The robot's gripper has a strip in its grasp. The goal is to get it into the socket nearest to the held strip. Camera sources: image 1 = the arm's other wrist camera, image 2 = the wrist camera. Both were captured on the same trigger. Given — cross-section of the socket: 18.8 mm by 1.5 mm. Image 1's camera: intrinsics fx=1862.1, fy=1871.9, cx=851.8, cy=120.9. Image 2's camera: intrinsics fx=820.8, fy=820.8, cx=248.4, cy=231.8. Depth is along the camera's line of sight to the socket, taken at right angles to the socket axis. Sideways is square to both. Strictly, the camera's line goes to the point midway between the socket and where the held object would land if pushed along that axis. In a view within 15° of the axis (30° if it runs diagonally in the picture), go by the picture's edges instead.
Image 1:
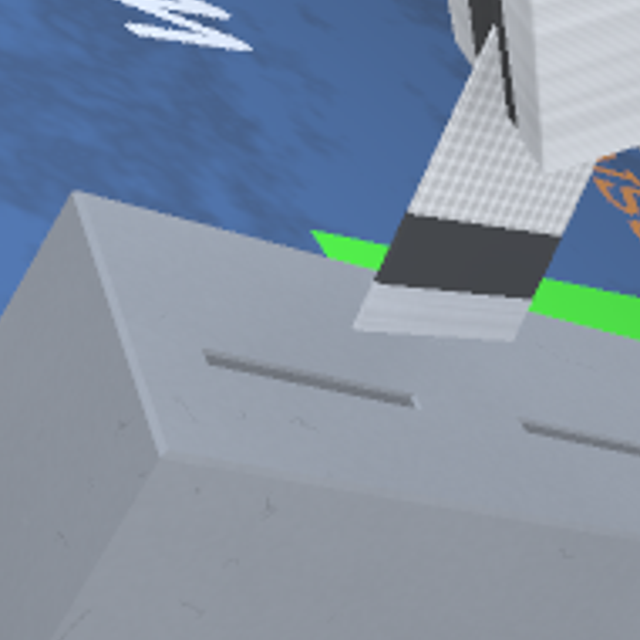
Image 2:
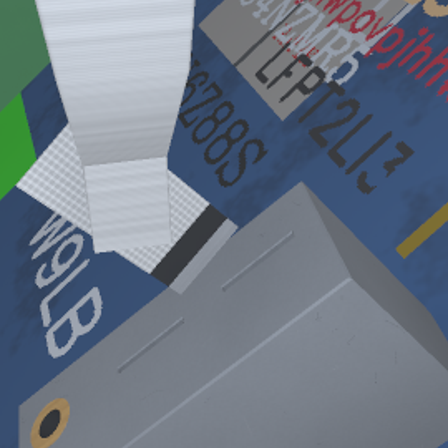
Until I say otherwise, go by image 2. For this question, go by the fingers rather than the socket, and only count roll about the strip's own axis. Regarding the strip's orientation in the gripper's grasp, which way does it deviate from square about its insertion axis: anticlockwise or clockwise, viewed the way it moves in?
Anticlockwise
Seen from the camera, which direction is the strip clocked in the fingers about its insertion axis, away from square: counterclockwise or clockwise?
counterclockwise
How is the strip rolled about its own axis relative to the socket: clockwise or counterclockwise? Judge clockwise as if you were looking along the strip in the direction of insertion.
counterclockwise
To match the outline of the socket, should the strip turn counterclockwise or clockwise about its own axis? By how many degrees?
17° clockwise
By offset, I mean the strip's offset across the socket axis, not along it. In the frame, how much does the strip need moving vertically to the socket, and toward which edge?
6 mm, toward the top edge
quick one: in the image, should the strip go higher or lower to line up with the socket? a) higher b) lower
a
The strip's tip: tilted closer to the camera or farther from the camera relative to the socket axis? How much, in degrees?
10° farther
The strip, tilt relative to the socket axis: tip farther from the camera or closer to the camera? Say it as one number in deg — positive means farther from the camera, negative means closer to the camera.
10
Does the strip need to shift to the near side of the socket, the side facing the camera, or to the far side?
near
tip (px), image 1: (436, 334)
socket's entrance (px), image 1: (316, 380)
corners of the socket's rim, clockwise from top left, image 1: (205, 350), (413, 395), (418, 407), (210, 362)
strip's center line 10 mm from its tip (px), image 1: (488, 224)
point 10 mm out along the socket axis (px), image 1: (378, 280)
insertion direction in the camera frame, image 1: [-0.55, 0.81, 0.22]
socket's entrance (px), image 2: (256, 262)
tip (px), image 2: (208, 260)
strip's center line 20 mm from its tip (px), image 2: (146, 214)
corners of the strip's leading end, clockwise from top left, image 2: (236, 226), (238, 227), (181, 294), (179, 292)
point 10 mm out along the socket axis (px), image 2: (226, 235)
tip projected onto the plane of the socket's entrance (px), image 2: (230, 278)
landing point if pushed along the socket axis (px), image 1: (392, 403)
